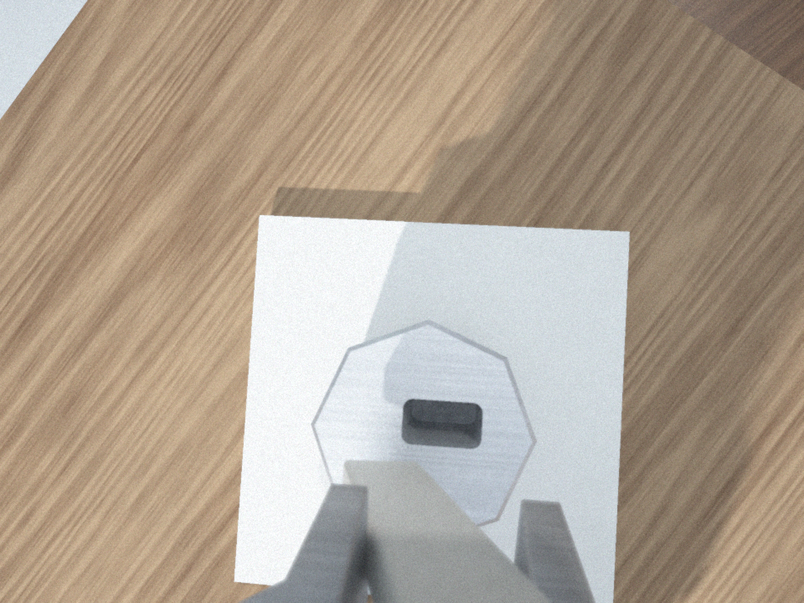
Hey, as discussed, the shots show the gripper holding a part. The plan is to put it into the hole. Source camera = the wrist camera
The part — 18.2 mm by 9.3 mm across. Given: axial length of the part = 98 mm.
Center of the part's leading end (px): [381, 480]
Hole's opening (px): [441, 423]
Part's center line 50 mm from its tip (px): [426, 557]
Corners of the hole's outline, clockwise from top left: [403, 398], [483, 403], [480, 449], [400, 443]
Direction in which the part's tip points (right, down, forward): [-0.17, 0.05, 0.98]
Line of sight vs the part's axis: 16°
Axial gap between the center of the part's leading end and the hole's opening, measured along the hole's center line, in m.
Unclear from nearly end-on: about 0.0070 to 0.0240 m. A look from the side would settle it.
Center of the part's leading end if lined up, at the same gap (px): [440, 433]
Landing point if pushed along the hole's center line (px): [388, 466]
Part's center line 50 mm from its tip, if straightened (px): [343, 559]
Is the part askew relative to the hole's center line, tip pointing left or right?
Left
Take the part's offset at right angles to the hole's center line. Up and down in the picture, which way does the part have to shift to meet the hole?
Up
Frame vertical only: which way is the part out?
Toward the bottom
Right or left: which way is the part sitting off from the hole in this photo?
left
